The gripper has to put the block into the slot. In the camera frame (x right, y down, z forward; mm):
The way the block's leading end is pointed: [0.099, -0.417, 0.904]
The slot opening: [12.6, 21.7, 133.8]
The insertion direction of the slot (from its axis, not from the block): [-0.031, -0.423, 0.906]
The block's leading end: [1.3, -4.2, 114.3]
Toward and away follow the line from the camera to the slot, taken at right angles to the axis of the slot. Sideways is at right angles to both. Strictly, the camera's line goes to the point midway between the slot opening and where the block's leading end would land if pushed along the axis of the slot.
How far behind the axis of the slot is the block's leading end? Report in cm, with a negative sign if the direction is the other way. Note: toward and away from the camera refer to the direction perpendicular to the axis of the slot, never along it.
-3.3
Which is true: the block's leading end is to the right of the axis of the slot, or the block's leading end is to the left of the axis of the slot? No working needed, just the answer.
left
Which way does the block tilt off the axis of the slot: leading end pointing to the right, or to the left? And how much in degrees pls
right, 7.3 degrees
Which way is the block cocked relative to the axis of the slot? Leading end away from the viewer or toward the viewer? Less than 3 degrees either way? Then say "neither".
neither
